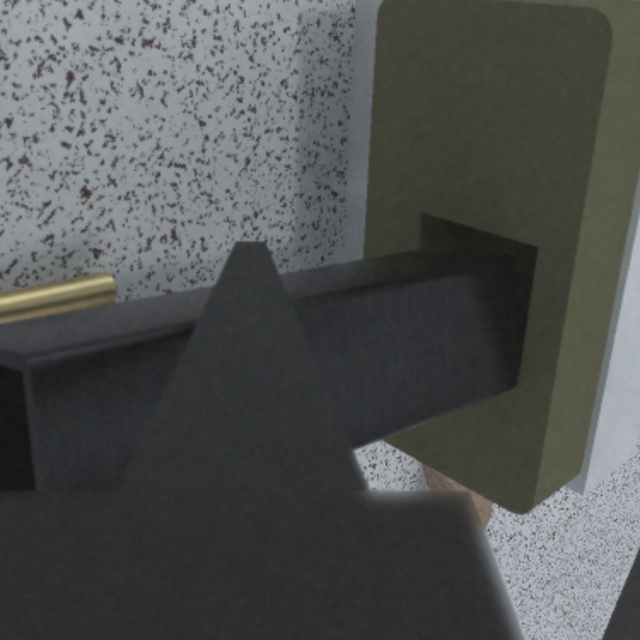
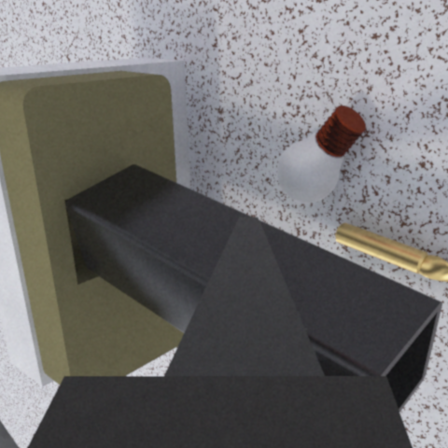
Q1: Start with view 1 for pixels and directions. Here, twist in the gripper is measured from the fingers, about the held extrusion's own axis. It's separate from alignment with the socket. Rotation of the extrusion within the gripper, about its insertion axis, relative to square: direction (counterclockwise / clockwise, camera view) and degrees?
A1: counterclockwise, 14°

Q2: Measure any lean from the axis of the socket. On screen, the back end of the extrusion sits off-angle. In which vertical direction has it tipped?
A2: Up

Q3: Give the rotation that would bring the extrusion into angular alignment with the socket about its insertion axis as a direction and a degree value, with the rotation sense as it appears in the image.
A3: clockwise 14 deg

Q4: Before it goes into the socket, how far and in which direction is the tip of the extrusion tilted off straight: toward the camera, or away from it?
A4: 4° away from the camera

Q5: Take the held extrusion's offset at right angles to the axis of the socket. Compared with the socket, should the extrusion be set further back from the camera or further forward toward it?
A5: Further forward

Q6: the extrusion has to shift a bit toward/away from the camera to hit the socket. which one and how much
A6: toward, 3.6 mm

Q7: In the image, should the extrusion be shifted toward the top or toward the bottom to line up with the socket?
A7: Toward the top
